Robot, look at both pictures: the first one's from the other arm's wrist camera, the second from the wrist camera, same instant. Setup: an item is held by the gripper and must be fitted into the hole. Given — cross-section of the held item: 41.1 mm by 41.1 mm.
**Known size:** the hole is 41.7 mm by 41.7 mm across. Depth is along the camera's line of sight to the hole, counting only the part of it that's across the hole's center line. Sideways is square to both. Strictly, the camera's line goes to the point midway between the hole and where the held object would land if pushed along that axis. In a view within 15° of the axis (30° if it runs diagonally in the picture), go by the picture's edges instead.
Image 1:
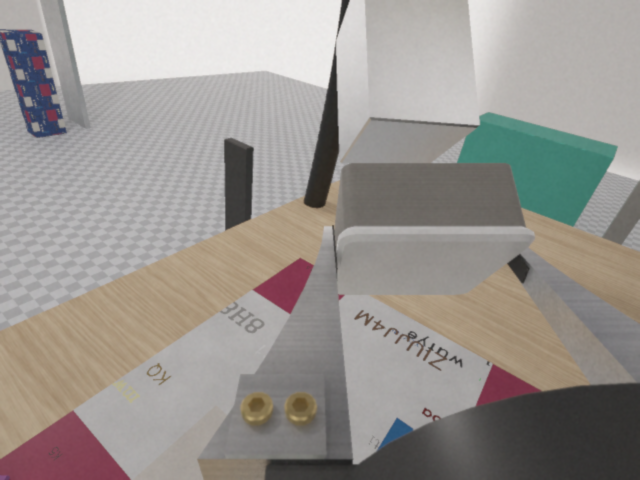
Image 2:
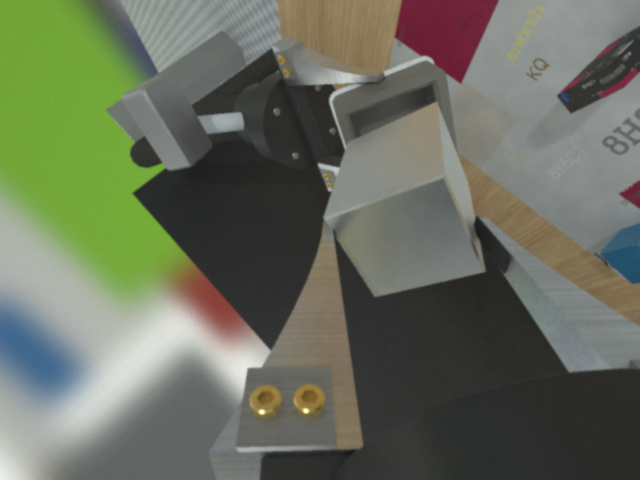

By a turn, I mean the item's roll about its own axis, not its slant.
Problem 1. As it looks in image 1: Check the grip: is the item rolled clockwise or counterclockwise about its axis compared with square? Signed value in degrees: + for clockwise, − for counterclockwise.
31.0

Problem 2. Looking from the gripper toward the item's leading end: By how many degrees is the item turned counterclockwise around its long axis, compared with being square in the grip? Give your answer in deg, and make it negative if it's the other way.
31.0
